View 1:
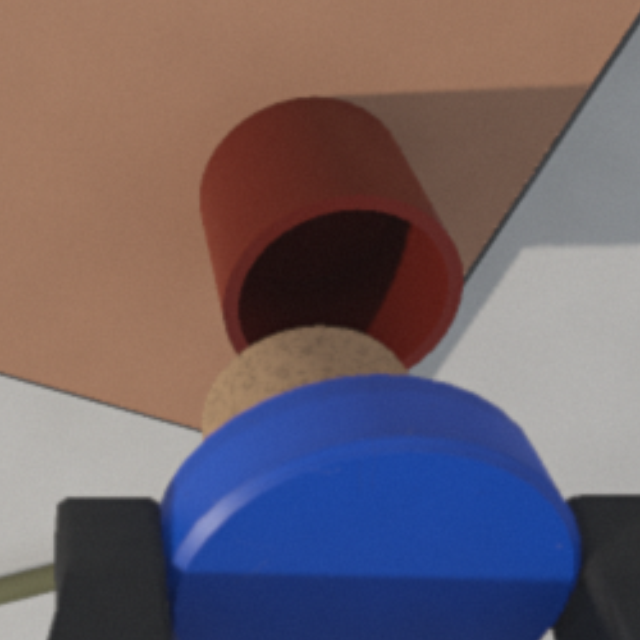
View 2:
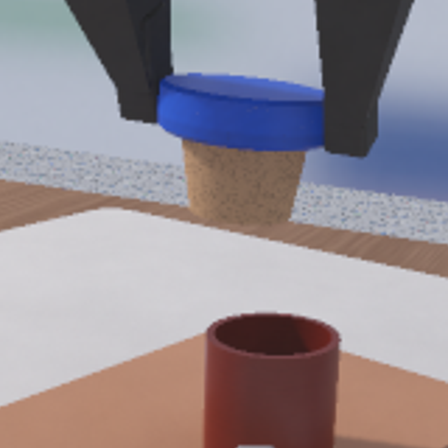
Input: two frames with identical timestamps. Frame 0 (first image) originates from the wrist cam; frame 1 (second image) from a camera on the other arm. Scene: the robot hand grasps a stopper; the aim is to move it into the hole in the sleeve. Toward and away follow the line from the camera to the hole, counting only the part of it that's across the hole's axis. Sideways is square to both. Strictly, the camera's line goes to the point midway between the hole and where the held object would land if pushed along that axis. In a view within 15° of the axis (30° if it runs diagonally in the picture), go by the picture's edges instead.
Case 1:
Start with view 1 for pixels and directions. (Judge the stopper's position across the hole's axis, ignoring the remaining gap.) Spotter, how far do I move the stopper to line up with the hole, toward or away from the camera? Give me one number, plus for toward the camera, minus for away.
-6.4 mm
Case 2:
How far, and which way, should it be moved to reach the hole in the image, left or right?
8.2 mm right
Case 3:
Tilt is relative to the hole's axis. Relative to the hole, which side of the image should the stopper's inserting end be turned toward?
Right
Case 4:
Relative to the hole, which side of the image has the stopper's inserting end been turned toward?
Left
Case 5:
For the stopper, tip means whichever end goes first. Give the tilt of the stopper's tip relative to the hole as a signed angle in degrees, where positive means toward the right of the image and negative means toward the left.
-1.9°
